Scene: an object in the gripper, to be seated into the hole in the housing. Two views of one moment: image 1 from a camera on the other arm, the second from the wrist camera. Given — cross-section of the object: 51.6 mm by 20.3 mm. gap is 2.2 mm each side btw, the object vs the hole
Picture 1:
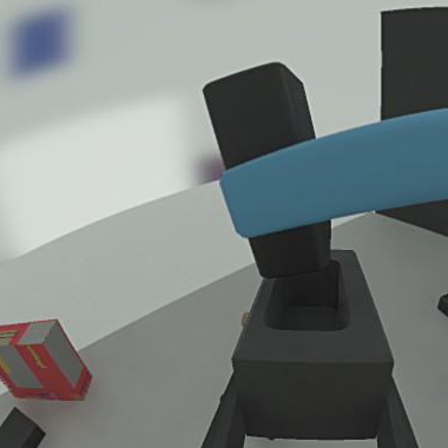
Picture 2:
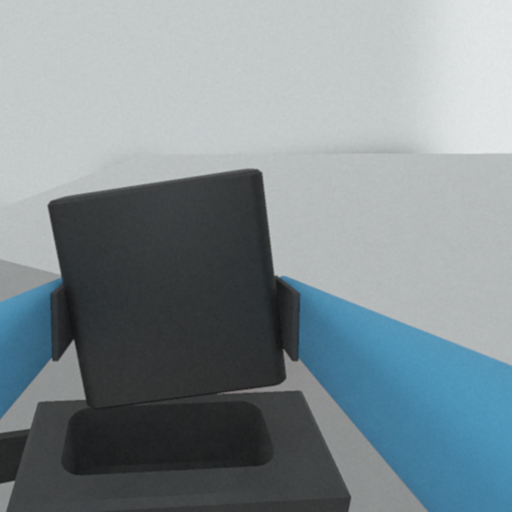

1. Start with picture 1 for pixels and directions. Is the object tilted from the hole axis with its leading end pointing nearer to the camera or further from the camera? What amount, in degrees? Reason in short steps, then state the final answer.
If it were straight, the object would be seen about 75° from end-on
It's seen about 68° from end-on
Its back end leans 75 - 68 = 7° nearer to the camera, so its leading end points further from the camera
=> Further, 7°
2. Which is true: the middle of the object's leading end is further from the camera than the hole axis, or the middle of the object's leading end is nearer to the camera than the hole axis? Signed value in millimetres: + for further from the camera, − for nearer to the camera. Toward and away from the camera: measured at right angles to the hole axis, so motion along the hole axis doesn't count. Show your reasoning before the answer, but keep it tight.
Picture 1: leading end at (302, 237), hole at (309, 285)
Picture 2: leading end at (186, 381), hole at (167, 434)
Let g be the gap along the axis, d the offset away from picture 1's camera, and s the offset to the right in picture 1
s ≈ -2.4 mm
In picture 1 it looks 16.5 mm out along the axis: 0.91 g + 0.42 d + 0.01 s = 16.5
In picture 2 it looks 5.1 mm across the axis (right is positive): 1.0 d + 0.08 s = 5.1
Solving: g = 15.7 mm, d = 5.3 mm
=> +5.3
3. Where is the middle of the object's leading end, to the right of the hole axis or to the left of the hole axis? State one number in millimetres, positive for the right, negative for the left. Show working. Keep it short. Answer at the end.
Leading end at (302, 237), hole at (309, 285)
Gap along the axis ≈ 15.8 mm
Pushed straight in, it lands at (302, 279)
Its miss has a component of 6.7 px to the left
Scale that way ≈ 2.83 px/mm
Offset = 6.7 / 2.83 = 2.4 mm
=> -2.4
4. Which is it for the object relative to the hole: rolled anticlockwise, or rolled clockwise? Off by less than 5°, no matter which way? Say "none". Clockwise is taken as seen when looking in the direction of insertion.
none
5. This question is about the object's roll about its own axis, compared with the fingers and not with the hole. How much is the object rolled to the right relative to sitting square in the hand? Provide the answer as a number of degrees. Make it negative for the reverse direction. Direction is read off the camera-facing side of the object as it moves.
-1
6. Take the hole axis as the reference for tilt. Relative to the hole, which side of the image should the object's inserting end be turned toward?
Left
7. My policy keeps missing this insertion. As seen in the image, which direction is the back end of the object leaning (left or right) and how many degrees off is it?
Left, 13 degrees
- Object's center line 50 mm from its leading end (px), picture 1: (264, 91)
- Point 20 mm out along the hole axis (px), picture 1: (309, 229)
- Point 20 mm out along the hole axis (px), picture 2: (167, 375)
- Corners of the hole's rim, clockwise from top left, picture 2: (71, 408), (257, 400), (279, 465), (57, 476)
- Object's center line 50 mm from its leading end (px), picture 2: (157, 196)
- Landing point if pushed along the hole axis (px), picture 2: (185, 427)
